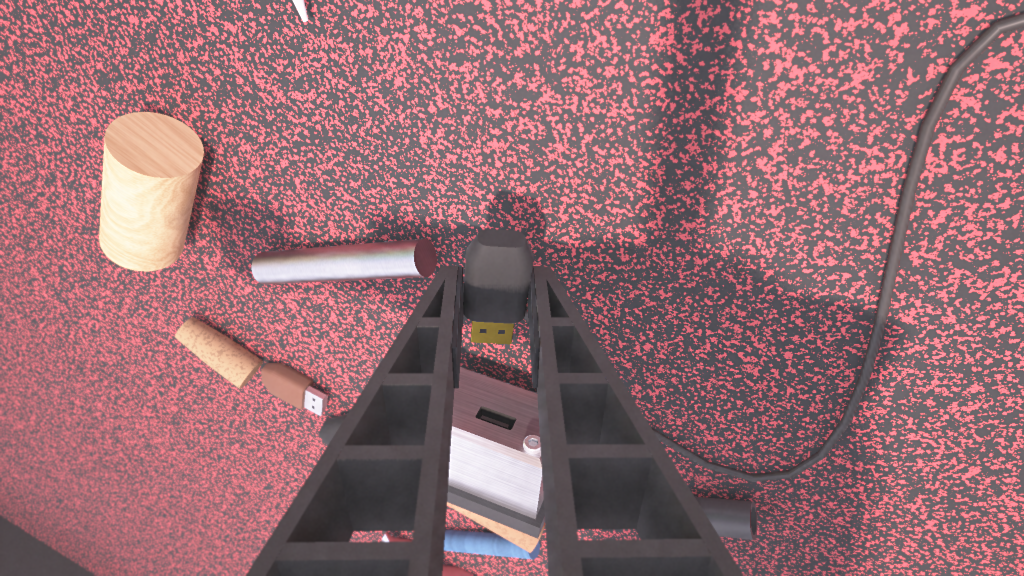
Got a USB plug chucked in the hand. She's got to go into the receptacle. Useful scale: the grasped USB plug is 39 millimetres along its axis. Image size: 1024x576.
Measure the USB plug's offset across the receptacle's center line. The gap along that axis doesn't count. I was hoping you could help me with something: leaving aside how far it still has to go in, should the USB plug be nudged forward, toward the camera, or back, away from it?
forward

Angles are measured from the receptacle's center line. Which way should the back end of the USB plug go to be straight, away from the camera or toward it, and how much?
Away from the camera, 5 degrees.

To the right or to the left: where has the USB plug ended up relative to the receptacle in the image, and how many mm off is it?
To the left, 2.7 mm

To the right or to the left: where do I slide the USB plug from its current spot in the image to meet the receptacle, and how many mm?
To the right, 2.7 mm

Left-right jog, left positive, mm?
-2.7 mm

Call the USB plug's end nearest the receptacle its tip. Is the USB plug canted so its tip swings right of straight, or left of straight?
Left

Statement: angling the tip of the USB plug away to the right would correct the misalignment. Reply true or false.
true

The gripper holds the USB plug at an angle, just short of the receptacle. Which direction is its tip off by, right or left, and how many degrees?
Left, 2 degrees

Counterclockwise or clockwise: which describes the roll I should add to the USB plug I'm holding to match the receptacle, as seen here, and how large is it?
Clockwise, 23°.
